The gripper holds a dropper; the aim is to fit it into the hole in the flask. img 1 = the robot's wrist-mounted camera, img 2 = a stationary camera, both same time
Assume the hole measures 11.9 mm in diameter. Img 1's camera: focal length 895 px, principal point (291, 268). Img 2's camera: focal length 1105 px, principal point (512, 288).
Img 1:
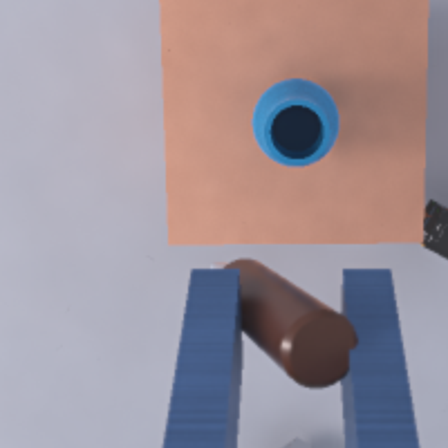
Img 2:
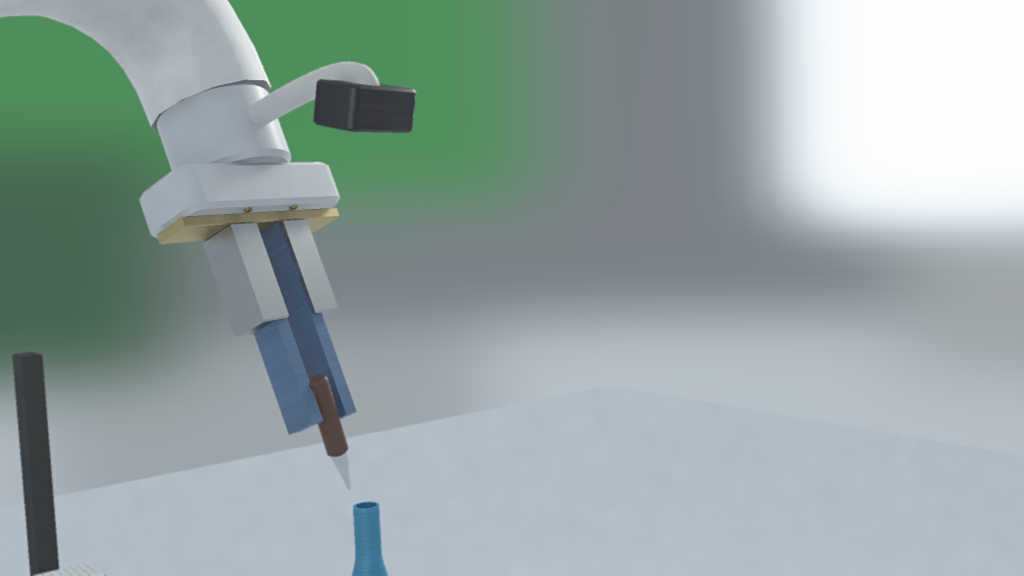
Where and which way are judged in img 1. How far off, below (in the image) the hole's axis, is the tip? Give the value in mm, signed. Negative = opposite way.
30.0

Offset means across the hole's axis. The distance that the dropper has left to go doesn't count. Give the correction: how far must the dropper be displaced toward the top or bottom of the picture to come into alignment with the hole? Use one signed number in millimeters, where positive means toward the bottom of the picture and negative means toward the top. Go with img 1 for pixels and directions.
-30.0 mm

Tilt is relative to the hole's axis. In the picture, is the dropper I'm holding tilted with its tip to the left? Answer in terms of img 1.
Yes
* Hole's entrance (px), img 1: (297, 132)
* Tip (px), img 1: (214, 266)
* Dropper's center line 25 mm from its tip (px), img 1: (243, 289)
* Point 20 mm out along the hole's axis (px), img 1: (297, 137)
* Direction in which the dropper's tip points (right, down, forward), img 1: [-0.31, -0.19, 0.93]
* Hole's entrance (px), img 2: (366, 505)
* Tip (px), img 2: (349, 488)
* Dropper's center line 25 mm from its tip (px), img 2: (337, 451)
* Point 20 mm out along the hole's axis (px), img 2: (364, 469)
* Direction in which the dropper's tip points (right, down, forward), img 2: [0.21, 0.91, 0.35]
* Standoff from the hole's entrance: 0.5 mm
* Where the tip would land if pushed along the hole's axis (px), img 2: (349, 489)
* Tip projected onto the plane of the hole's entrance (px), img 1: (215, 265)

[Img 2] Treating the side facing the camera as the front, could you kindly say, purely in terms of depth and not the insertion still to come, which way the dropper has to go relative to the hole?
Toward the front

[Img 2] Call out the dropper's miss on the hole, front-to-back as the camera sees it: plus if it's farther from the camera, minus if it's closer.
+34.2 mm

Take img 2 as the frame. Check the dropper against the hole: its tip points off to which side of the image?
Right
